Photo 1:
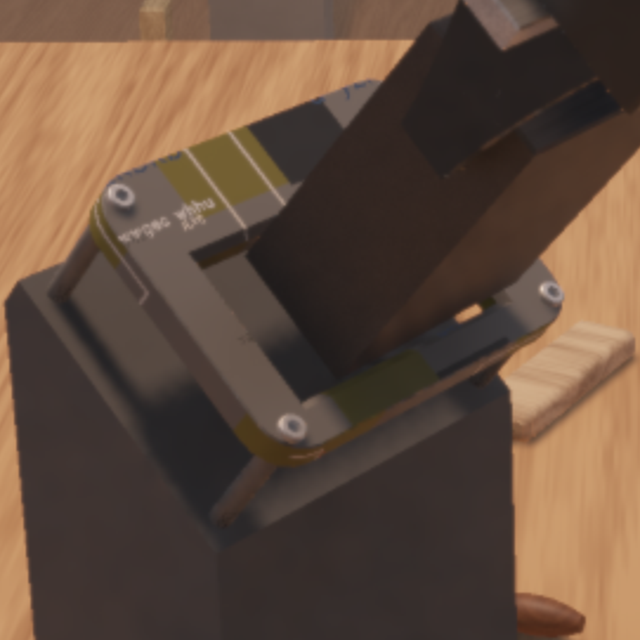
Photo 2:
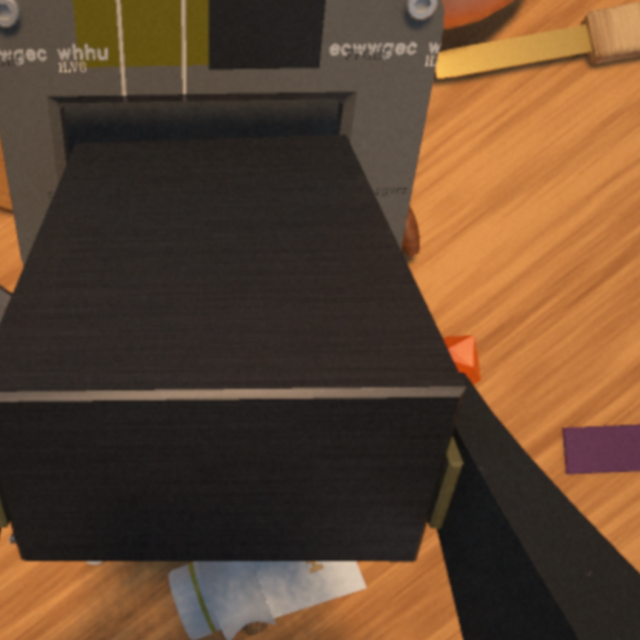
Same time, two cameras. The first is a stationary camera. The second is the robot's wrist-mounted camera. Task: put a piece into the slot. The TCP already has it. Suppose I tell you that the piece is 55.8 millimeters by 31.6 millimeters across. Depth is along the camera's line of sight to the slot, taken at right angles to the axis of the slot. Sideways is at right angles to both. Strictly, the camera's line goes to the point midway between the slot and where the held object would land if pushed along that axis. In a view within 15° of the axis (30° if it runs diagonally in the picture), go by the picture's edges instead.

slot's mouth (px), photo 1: (356, 278)
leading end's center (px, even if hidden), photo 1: (382, 272)
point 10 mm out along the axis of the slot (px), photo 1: (377, 251)
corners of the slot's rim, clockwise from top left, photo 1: (200, 257), (401, 170), (502, 298), (305, 398)
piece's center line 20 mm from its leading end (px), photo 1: (427, 219)
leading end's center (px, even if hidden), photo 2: (210, 208)
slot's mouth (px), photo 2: (200, 186)
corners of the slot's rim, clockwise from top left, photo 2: (57, 105), (346, 101), (326, 257), (75, 259)
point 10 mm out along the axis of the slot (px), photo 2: (201, 204)
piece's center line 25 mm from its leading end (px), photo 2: (211, 265)
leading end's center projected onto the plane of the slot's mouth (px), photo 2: (209, 199)
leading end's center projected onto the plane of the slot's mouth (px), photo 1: (371, 286)
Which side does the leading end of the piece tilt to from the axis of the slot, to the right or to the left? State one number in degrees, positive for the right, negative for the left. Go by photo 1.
-2
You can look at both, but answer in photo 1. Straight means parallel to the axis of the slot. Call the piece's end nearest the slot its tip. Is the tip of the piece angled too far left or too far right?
Too far left
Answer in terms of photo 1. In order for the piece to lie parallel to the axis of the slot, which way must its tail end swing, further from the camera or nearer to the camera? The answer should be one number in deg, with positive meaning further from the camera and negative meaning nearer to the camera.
+1
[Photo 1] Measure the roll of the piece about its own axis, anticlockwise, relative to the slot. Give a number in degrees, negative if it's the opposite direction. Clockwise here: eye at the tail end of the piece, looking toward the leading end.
+1
